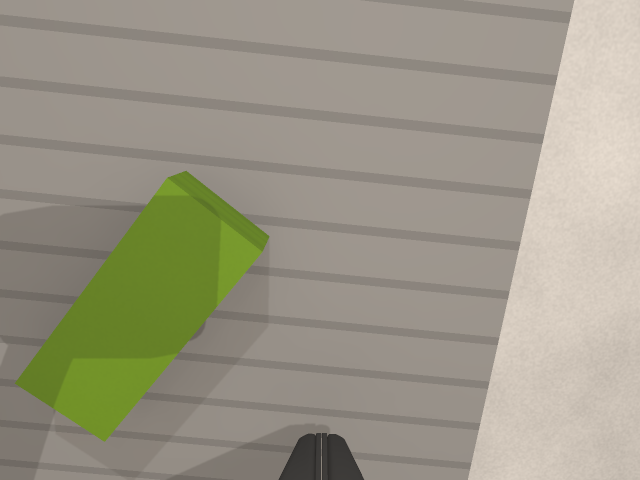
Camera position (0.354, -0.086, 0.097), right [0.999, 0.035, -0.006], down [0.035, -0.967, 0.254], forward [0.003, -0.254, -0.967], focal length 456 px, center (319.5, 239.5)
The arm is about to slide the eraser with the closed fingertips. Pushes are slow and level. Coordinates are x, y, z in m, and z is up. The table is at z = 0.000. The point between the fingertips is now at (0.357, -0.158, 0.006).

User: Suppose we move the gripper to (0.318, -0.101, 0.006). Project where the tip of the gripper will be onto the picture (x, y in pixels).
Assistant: (138, 188)

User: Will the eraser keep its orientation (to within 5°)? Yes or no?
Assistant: No
